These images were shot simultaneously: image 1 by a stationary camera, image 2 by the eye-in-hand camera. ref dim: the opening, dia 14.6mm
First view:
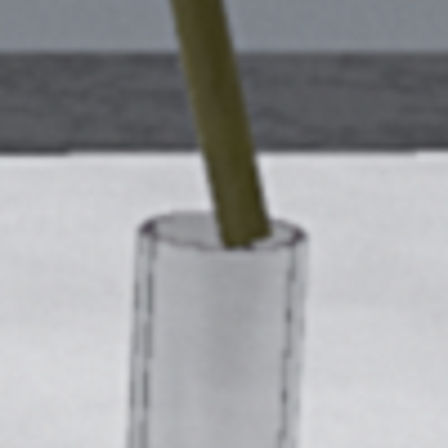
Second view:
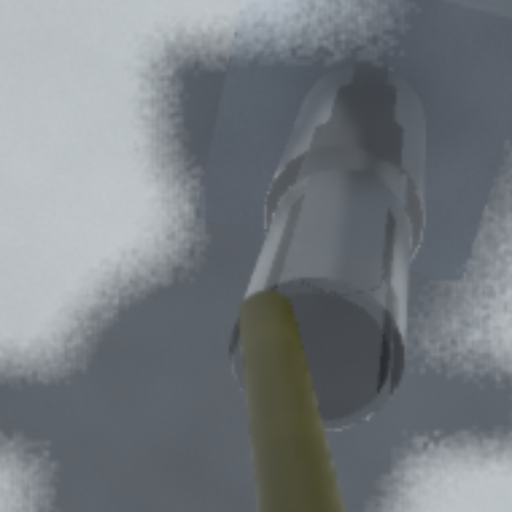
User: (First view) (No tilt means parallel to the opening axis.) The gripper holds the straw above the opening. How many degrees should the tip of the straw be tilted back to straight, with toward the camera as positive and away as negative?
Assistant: +3°
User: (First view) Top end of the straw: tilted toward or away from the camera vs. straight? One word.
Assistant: toward
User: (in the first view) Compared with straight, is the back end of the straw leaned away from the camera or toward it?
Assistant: Toward the camera
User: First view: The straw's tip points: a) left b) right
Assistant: b
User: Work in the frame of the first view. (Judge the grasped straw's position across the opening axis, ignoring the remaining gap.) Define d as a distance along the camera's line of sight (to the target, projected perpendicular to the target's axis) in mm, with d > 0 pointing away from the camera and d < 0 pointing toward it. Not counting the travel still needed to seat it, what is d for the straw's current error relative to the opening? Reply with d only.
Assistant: -6.5
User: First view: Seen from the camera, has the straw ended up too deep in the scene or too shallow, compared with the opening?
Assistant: Too shallow
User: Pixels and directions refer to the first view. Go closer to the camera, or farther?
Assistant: Farther.
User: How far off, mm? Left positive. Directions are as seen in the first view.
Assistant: -2.4 mm
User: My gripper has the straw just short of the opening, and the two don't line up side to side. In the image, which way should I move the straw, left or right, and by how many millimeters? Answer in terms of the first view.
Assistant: Left, 2.4 mm
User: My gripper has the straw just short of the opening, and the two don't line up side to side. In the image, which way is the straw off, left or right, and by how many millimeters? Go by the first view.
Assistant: Right, 2.4 mm
